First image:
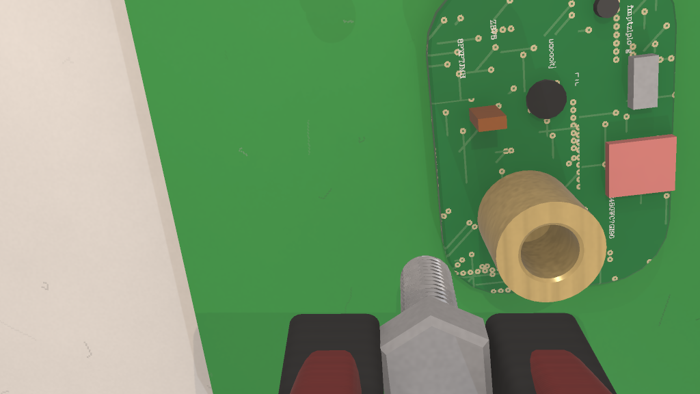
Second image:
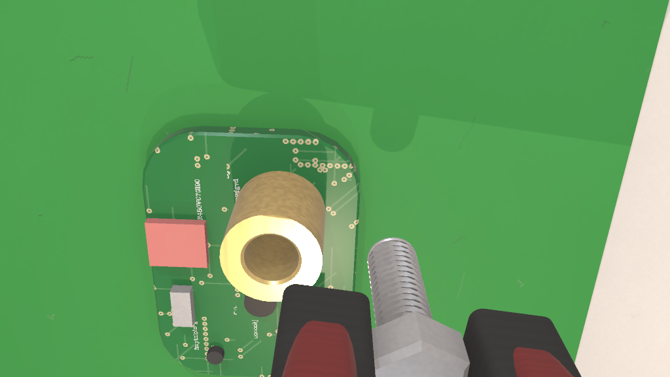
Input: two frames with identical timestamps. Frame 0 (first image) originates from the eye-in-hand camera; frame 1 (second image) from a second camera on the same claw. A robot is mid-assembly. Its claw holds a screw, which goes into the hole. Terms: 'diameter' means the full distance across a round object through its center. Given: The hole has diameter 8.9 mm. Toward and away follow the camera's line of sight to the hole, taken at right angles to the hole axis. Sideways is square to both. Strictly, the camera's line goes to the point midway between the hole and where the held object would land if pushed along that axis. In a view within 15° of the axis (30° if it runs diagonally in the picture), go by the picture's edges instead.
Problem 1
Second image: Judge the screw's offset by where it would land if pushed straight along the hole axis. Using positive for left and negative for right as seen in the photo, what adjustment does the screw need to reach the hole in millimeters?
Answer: +19.3 mm

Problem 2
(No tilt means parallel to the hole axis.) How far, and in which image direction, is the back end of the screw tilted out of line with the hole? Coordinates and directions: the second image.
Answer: 3° to the right

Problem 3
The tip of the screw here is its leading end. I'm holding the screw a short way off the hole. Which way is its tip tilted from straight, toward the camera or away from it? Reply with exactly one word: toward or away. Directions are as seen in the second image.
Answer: toward

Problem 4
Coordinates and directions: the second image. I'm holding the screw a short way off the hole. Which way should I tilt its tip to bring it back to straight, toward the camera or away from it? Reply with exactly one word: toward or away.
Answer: away

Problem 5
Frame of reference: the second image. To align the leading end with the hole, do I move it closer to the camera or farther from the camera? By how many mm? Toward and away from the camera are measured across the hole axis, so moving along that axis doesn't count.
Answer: Farther, 1.8 mm

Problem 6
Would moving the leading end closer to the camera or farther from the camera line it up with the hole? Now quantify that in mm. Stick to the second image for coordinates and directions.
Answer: Farther, 1.8 mm
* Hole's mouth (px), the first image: (551, 253)
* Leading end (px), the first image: (425, 278)
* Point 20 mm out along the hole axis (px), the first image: (596, 318)
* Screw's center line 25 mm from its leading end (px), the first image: (435, 363)
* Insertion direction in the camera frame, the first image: [0.01, -0.33, 0.94]
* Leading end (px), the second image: (391, 256)
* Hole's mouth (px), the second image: (271, 259)
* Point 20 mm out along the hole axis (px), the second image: (255, 341)
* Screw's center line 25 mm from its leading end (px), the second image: (413, 373)
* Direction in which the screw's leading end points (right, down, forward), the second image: [-0.03, -0.49, 0.87]
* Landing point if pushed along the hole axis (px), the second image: (391, 255)
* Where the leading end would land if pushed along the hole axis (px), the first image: (425, 277)

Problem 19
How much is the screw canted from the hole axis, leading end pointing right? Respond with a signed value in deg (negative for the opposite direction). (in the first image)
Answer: 2
